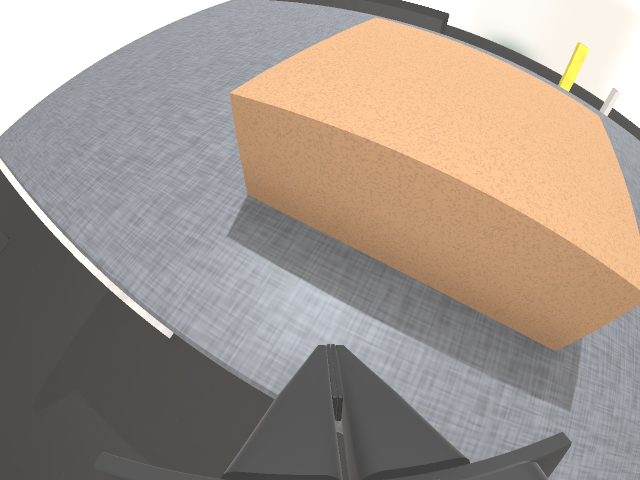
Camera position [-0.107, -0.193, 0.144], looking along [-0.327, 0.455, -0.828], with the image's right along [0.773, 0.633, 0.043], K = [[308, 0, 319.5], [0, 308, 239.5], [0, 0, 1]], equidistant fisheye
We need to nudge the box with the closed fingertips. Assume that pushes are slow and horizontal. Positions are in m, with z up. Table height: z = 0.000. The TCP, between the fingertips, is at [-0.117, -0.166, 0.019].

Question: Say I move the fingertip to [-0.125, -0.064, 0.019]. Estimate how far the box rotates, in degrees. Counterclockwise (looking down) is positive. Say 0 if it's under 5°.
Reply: 0

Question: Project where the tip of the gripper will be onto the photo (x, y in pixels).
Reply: [429, 204]

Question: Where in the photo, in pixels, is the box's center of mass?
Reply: [464, 138]

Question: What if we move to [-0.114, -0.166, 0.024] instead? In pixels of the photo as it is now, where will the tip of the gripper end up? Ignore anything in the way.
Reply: [337, 358]

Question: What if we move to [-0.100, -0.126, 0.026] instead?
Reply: [420, 303]

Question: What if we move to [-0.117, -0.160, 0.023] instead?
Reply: [339, 343]
